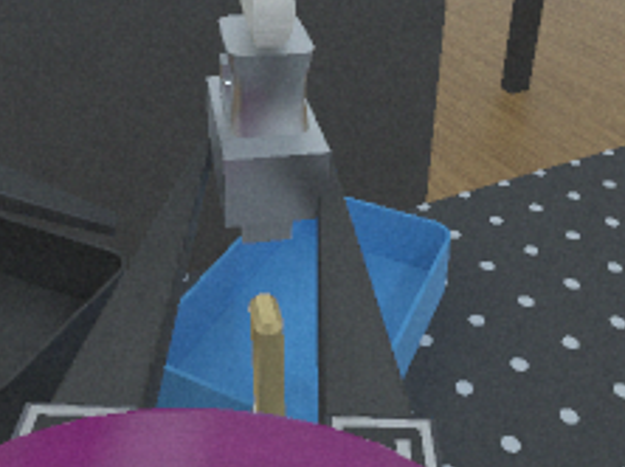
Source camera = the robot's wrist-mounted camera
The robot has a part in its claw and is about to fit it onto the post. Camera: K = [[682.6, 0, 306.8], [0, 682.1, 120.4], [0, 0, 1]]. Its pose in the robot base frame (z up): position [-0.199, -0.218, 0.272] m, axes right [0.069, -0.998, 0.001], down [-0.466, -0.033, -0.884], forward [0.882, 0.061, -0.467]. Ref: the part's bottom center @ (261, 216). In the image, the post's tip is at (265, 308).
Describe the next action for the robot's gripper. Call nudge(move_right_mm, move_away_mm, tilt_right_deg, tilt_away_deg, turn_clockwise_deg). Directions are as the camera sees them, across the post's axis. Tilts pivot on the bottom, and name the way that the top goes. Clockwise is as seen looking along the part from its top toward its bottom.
nudge(0.4, -3.0, -3, 2, -1)
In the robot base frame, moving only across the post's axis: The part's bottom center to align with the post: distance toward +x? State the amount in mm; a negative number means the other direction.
-3
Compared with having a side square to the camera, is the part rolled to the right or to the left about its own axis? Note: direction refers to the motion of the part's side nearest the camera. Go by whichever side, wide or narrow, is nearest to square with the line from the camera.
Right
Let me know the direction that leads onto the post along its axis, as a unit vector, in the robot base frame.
[0.00, 0.00, -1.00]
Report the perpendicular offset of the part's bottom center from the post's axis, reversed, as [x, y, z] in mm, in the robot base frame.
[-2.9, -0.9, 0.0]
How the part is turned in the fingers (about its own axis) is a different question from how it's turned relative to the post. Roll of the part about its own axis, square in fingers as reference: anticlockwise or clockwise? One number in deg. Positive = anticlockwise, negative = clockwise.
13
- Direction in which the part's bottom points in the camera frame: [-0.05, 0.87, 0.50]
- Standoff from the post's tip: 30 mm
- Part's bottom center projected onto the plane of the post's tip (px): (264, 301)
